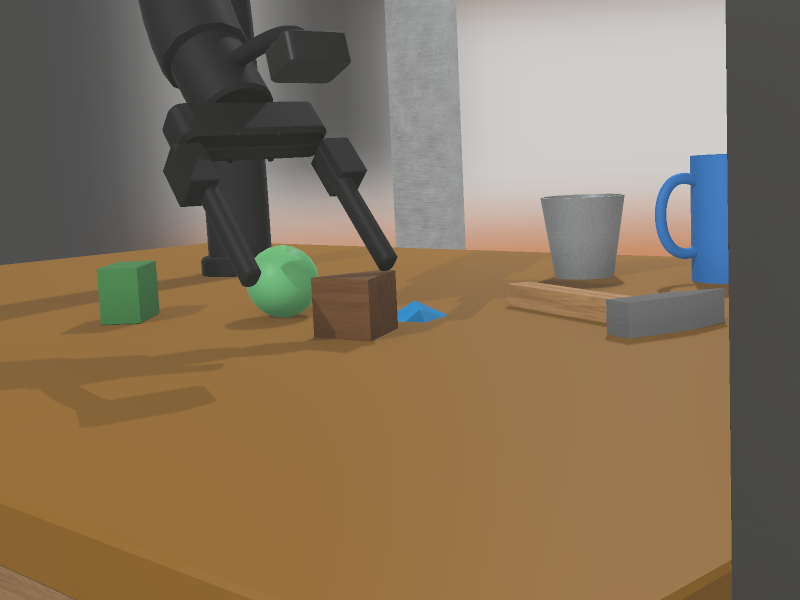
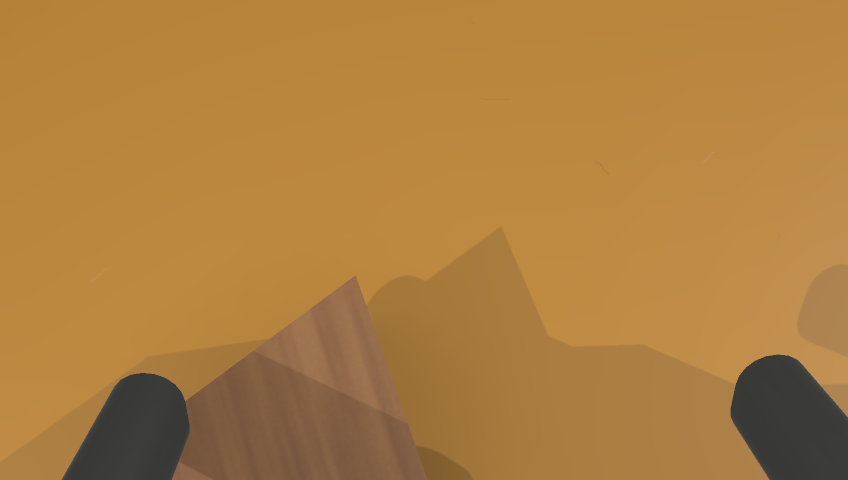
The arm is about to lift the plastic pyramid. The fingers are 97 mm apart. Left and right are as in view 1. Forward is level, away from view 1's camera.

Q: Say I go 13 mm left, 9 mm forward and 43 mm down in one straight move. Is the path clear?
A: No.
